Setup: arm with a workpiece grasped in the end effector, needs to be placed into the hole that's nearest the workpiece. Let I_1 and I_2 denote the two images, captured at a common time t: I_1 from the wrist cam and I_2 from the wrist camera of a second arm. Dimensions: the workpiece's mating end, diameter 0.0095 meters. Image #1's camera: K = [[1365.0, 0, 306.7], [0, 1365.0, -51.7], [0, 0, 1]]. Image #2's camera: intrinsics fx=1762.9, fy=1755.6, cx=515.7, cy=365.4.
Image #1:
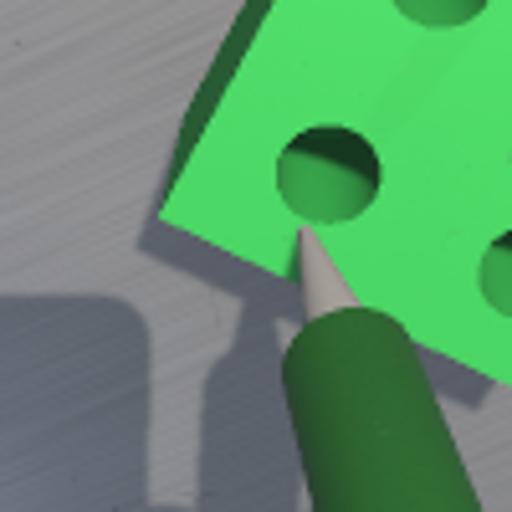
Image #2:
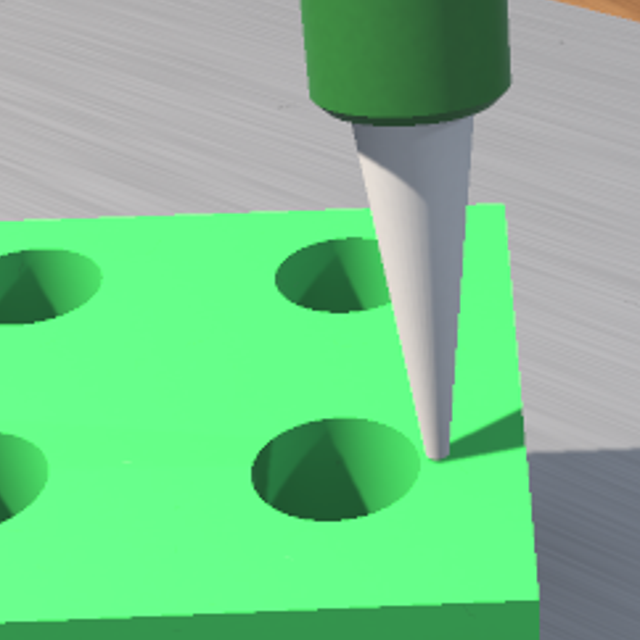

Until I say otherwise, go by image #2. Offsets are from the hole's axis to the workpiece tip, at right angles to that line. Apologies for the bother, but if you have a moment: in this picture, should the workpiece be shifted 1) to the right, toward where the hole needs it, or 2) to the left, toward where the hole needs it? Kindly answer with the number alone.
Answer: 2
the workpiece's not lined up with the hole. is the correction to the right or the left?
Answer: to the left
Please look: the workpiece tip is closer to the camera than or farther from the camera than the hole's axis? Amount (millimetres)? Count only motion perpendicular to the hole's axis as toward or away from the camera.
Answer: 0 mm
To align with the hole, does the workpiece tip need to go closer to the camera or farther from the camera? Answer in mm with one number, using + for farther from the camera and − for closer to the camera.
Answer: 0
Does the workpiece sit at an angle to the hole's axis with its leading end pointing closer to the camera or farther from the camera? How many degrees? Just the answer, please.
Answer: 9.6° closer
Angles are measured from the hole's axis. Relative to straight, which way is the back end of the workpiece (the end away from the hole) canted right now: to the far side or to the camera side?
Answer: Far side
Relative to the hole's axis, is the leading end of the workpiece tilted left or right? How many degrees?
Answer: 0.9° right
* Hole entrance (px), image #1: [328, 175]
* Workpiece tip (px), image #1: [304, 231]
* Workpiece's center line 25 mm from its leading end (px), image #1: [339, 337]
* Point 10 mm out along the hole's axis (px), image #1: [329, 207]
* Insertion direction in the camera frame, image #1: [0.00, -0.24, 0.97]
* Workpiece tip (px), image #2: [437, 453]
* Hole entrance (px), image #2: [335, 467]
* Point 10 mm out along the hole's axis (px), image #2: [326, 366]
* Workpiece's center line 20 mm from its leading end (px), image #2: [420, 224]
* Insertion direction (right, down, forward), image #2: [0.01, 0.82, 0.57]
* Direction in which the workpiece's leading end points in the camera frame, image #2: [0.05, 0.90, 0.43]
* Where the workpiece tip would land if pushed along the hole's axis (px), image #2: [437, 456]
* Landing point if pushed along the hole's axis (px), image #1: [304, 230]
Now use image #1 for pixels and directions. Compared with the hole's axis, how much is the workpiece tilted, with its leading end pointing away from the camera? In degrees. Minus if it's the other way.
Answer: -3.3
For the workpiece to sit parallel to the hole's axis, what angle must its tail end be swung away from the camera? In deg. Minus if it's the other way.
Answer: -3.3
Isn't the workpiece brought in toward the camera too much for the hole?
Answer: No
